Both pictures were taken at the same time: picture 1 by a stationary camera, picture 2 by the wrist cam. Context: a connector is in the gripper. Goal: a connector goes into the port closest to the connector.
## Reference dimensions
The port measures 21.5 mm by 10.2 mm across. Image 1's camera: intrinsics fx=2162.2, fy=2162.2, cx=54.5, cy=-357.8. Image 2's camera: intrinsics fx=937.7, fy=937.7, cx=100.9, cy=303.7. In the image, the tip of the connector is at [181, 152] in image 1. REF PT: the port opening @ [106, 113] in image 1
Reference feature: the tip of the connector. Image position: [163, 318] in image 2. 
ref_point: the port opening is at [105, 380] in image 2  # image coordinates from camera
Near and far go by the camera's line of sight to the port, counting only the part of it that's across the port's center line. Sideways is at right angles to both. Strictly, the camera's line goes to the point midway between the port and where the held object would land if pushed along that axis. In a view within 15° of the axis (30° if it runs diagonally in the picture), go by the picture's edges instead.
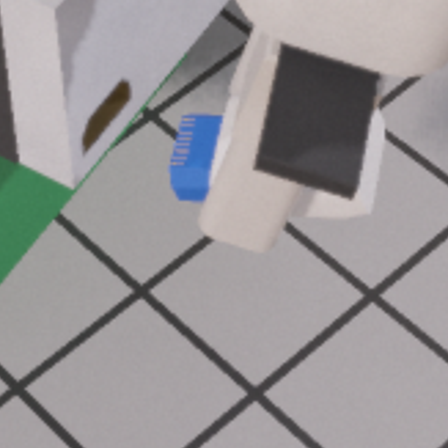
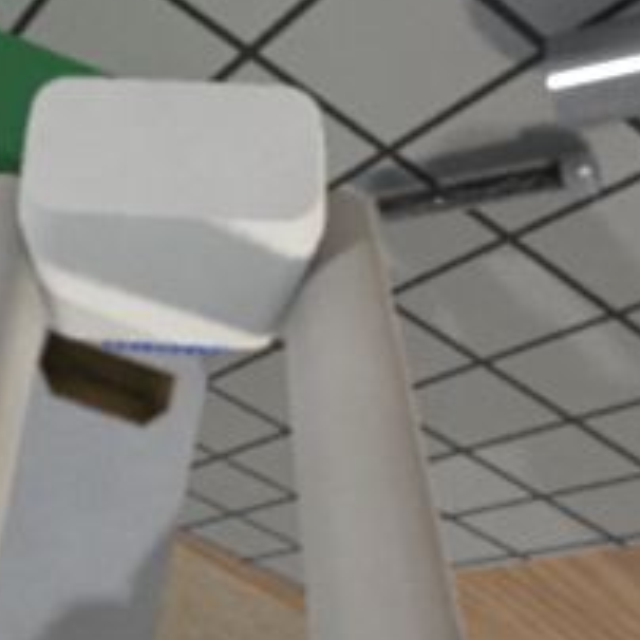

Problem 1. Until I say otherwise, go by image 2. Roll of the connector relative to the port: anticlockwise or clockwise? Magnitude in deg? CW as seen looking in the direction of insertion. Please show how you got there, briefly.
Across its leading end, its midline runs from [86, 313] to [241, 323]
Matched to the port, that would run from [88, 300] to [239, 337]
So it's rolled about 11° anticlockwise
So: Anticlockwise, 11°
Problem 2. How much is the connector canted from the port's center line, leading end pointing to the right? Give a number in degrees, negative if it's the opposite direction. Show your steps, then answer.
Leading end at [163, 318]
30 mm back along its center line: [168, 231]
If it were straight, that would be at [259, 196]
The difference has a component of 87.2 px to the left
At about 8.79 px/mm, that's 87.2 / 8.79 = 9.9 mm
Its rear end leans asin(9.9 / 30) = 19° that way, so its leading end points to the right
So: 19
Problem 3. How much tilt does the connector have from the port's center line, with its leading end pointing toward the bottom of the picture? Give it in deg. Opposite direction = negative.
-10
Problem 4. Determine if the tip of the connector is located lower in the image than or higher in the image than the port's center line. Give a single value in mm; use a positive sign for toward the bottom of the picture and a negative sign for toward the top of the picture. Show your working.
Leading end at [163, 318], port at [105, 380]
Gap along the axis ≈ 23.0 mm
Pushed straight in, it lands at [112, 383]
Its miss has a component of 1.8 px toward the bottom of the picture
Scale that way ≈ 5.89 px/mm
Offset = 1.8 / 5.89 = 0.3 mm
So: 0.3
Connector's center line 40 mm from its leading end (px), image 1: [336, 156]
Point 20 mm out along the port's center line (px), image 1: [173, 144]
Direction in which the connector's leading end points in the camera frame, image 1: [-0.90, 0.08, 0.42]
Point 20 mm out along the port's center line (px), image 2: [148, 324]
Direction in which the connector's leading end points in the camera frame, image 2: [0.04, 0.32, 0.95]
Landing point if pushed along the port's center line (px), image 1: [103, 116]
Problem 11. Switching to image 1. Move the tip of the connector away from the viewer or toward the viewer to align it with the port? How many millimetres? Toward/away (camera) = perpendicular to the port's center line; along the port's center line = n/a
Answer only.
Away, 0.7 mm
